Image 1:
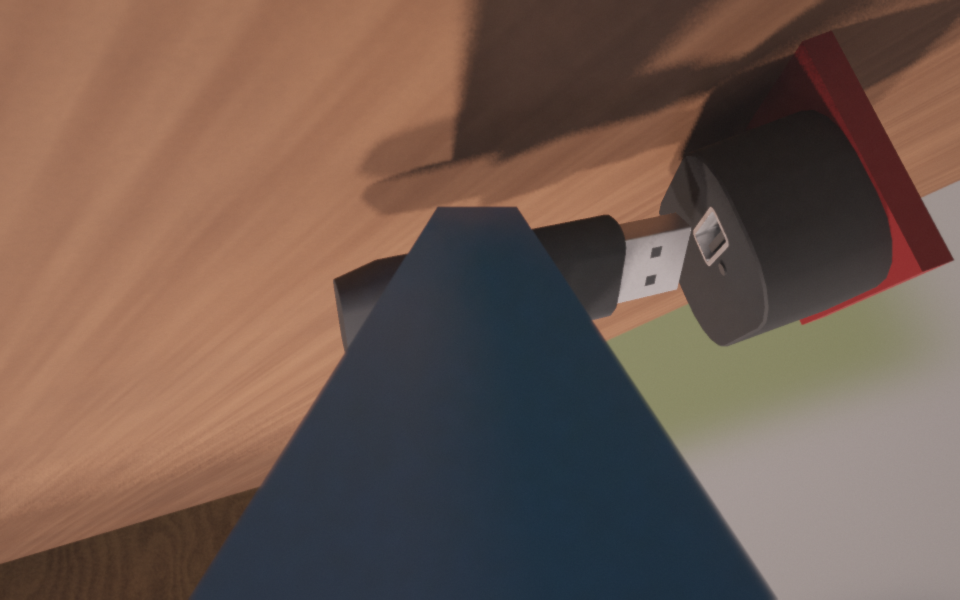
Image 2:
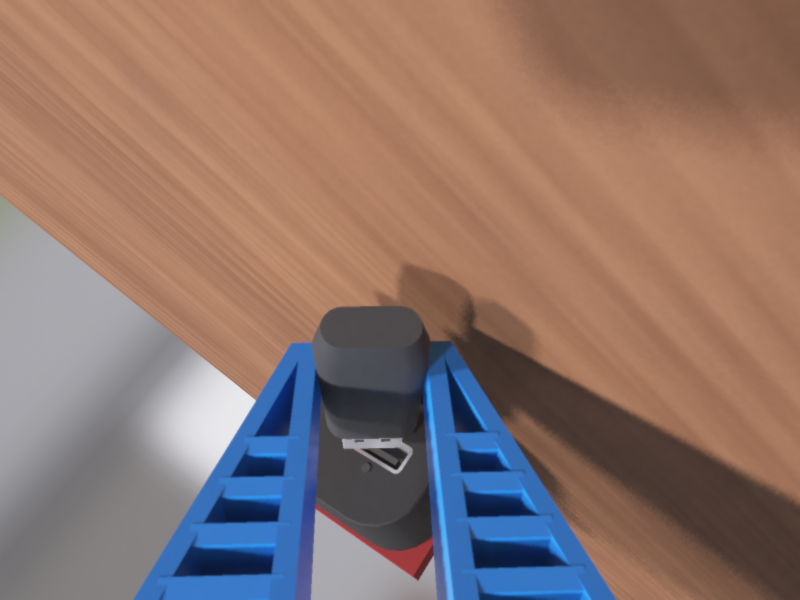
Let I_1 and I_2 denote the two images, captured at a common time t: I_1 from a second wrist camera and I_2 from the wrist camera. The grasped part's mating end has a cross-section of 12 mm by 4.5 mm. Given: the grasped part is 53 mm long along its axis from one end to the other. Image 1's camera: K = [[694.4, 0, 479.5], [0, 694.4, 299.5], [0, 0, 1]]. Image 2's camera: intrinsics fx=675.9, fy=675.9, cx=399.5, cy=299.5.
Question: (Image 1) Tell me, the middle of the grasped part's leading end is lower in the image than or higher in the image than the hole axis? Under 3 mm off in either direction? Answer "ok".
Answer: ok
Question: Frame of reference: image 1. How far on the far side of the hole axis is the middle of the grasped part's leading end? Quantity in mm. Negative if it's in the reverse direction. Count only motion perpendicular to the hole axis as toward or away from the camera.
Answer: 0
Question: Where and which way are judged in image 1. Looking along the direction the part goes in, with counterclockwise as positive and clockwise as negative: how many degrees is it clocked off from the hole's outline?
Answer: 36.2°
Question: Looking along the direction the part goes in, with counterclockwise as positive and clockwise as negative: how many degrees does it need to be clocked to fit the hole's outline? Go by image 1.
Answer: -36.2°
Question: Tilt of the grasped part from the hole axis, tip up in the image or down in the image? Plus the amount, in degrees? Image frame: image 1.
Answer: 7.0 deg down
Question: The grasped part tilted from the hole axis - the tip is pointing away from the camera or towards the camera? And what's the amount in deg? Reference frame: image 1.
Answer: 17.4 deg away
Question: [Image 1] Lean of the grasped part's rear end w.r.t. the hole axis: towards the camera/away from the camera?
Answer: Towards
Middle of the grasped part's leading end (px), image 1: (677, 251)
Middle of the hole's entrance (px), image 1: (710, 237)
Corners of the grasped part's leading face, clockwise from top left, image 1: (676, 211), (693, 226), (678, 289), (662, 274)
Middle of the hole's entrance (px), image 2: (380, 447)
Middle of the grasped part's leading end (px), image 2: (372, 437)
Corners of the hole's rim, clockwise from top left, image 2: (365, 424), (410, 451), (397, 471), (351, 443)
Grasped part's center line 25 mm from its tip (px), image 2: (372, 396)
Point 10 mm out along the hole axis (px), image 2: (366, 428)
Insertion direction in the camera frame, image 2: [0.26, 0.56, 0.78]
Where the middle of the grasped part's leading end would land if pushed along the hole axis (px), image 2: (380, 448)
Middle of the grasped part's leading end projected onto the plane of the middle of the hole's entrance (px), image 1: (710, 239)
